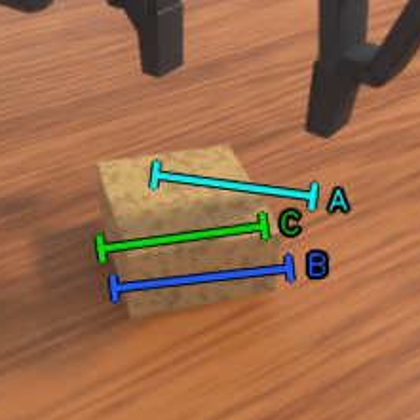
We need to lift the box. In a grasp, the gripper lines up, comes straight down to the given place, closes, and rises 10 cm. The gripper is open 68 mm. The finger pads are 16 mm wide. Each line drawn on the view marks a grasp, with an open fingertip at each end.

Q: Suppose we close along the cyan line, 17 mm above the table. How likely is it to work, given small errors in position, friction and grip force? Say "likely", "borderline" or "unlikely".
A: unlikely
